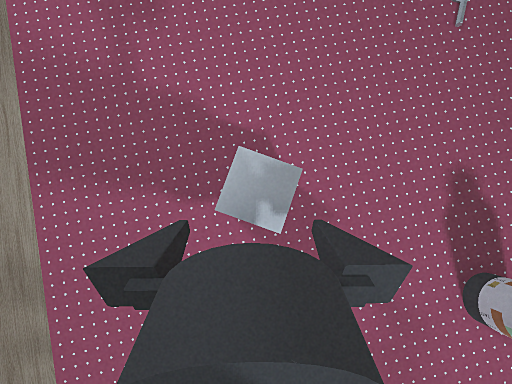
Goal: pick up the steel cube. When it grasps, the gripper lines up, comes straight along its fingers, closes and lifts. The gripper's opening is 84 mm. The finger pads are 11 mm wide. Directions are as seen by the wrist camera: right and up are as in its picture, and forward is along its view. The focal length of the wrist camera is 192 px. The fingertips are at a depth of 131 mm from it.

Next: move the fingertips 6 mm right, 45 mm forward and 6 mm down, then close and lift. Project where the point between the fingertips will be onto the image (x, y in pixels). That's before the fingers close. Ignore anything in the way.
[259, 223]

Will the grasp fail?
Yes.
